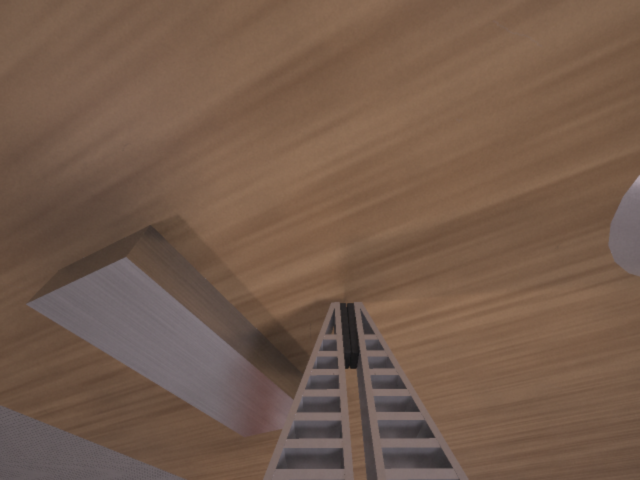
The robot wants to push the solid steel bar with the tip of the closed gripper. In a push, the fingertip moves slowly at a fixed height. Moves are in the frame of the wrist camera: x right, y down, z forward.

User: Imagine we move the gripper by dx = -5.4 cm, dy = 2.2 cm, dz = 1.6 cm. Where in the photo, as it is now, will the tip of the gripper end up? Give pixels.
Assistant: (217, 352)

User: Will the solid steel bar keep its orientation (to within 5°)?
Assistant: Yes.
